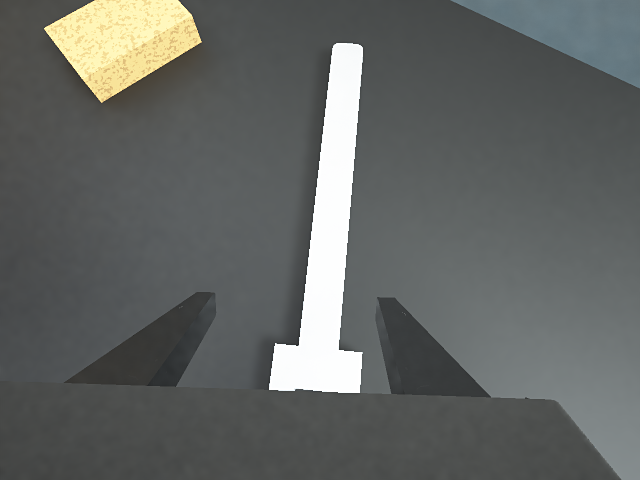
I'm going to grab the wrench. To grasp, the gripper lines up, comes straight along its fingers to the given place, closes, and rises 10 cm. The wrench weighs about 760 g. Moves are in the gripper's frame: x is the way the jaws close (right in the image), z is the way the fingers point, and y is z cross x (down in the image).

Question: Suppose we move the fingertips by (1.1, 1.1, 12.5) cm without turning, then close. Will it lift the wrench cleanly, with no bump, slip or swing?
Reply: Yes

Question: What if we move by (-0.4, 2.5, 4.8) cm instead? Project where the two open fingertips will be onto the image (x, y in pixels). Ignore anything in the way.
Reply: (238, 307) and (353, 310)

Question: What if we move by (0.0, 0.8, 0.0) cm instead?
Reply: (216, 324) and (374, 329)

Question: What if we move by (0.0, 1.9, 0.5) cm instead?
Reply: (222, 344) and (372, 349)
